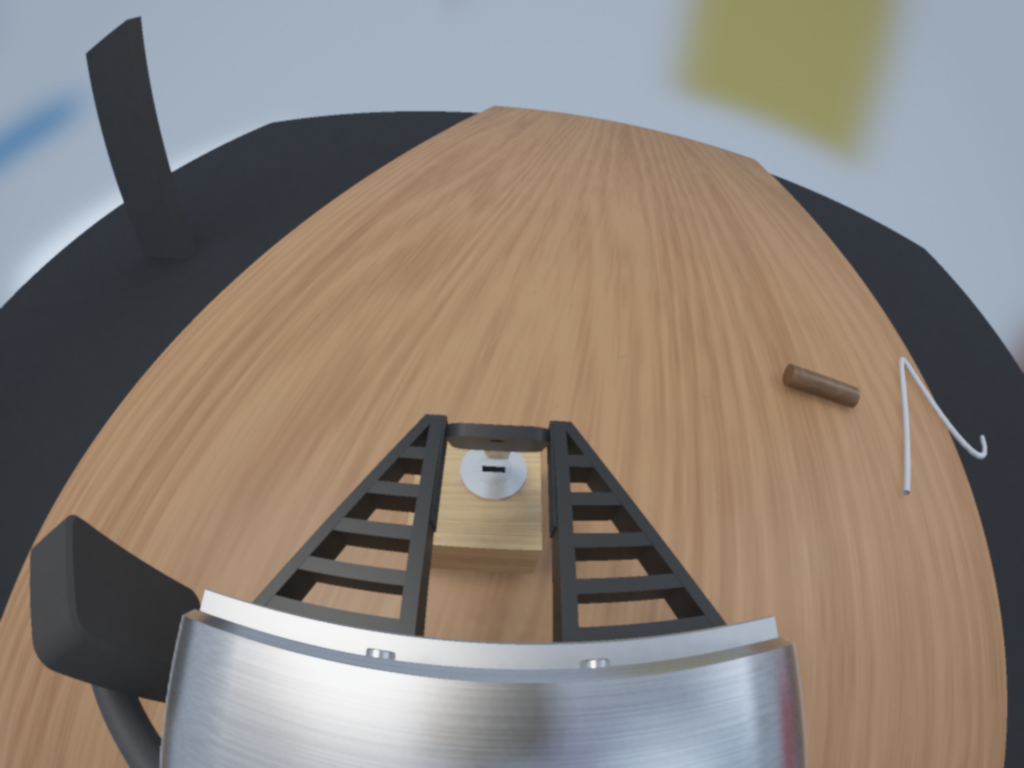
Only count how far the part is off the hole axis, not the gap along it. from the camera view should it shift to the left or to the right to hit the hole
to the left
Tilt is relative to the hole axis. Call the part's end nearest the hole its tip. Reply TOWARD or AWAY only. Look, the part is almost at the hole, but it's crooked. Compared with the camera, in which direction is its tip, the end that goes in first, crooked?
AWAY
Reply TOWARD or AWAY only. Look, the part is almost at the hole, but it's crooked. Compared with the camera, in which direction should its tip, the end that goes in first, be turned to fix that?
TOWARD
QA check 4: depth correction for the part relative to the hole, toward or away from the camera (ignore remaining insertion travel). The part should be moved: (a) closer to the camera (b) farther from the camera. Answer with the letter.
a
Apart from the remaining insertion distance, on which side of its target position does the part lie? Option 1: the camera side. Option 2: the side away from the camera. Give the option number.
2
